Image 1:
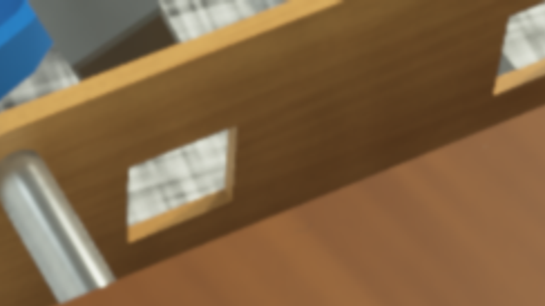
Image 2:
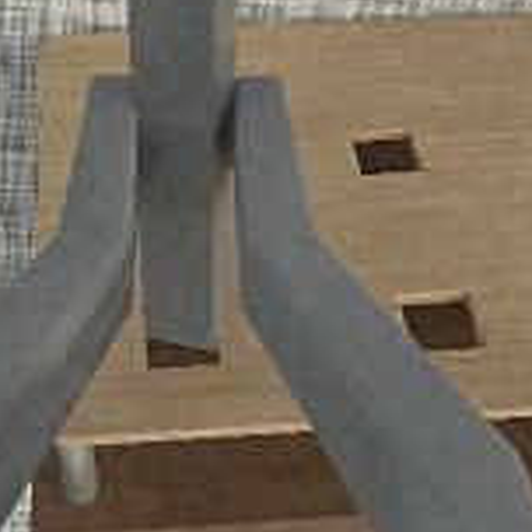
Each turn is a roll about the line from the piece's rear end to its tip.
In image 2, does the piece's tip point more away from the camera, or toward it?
away
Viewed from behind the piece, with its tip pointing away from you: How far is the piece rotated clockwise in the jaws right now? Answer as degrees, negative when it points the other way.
16
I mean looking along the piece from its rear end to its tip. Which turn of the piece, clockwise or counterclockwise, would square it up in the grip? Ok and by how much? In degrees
16 degrees counterclockwise
